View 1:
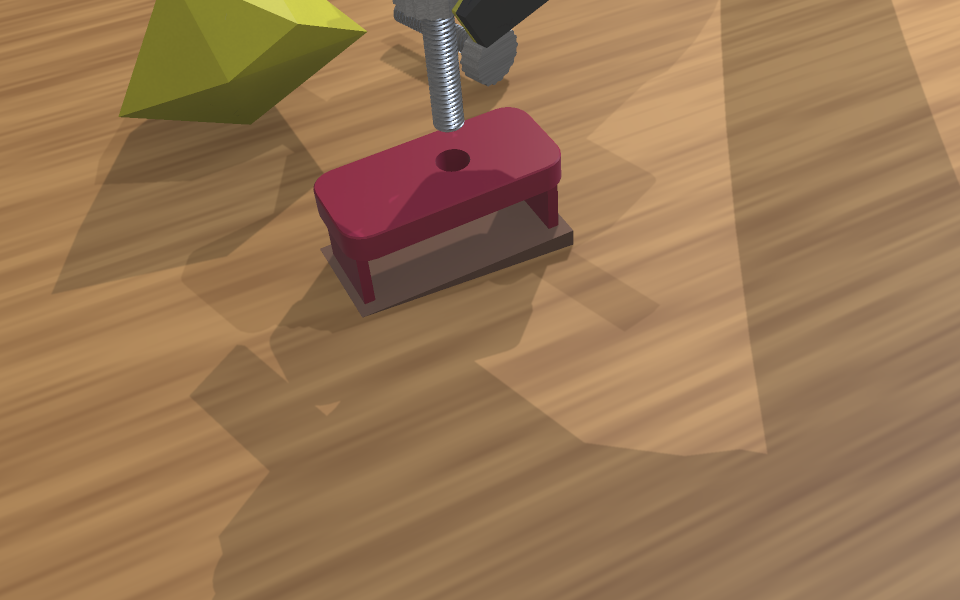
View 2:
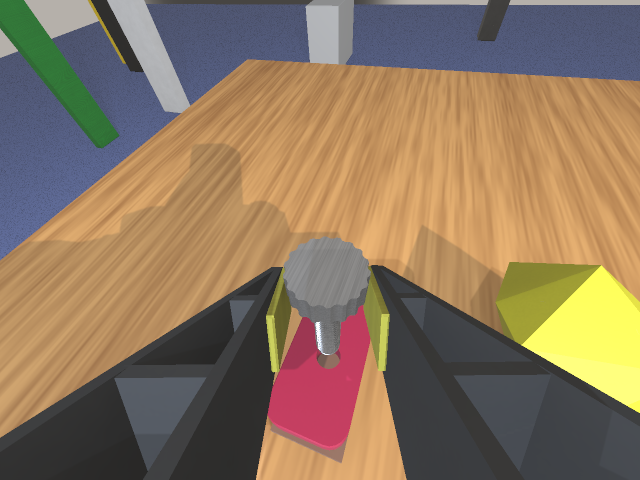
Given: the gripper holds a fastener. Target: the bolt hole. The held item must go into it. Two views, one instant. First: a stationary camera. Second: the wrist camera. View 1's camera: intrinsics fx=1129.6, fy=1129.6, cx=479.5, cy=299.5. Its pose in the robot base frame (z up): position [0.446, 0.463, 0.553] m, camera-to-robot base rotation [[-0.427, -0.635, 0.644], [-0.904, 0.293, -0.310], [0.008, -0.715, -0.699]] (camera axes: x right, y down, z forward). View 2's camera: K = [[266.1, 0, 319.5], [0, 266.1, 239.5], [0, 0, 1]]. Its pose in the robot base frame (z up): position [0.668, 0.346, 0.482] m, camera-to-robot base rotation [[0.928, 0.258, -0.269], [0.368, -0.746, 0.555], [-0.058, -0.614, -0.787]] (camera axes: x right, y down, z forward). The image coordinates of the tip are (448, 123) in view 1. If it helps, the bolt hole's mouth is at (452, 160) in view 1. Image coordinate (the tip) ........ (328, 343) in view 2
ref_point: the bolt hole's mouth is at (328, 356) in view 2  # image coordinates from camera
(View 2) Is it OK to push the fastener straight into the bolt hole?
Yes. It's lined up and straight, so push it straight in.
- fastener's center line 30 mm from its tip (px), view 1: (437, 17)
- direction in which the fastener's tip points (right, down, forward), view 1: [0.07, 0.69, 0.72]
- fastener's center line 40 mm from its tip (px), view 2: (326, 275)
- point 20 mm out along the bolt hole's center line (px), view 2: (328, 333)
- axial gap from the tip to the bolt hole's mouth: 11.8 mm
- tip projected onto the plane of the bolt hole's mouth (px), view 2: (328, 356)
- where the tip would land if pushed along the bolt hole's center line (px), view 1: (452, 160)
